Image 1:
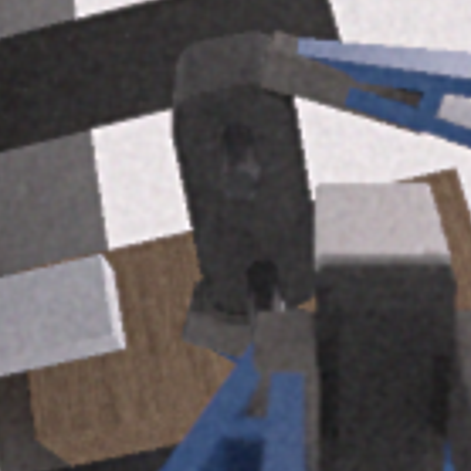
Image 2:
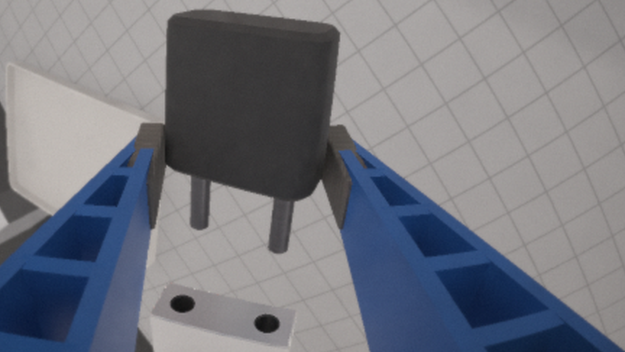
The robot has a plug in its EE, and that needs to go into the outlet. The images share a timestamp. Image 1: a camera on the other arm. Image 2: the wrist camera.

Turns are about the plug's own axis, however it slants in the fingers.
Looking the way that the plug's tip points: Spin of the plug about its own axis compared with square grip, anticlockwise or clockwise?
clockwise
